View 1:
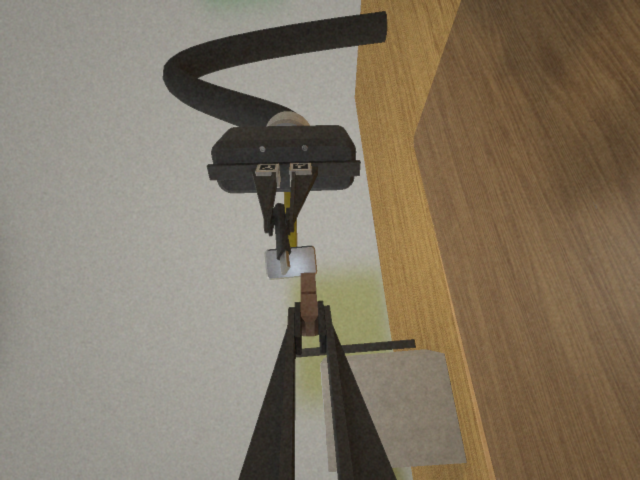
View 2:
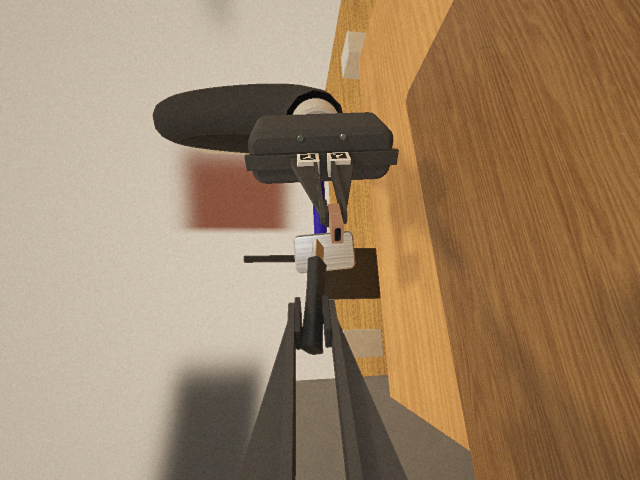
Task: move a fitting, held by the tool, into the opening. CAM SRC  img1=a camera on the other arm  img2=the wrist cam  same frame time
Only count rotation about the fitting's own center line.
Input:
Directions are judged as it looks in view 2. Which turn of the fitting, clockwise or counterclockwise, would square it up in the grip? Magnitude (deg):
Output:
28 deg clockwise
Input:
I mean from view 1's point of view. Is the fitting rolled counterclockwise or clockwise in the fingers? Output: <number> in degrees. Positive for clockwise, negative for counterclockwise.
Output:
28
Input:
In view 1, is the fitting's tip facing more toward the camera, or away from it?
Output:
Toward
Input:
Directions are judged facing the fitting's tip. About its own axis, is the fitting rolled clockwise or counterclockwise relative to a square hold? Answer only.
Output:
Clockwise
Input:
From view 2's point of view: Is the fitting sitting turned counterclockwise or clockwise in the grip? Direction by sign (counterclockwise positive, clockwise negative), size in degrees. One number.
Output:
28
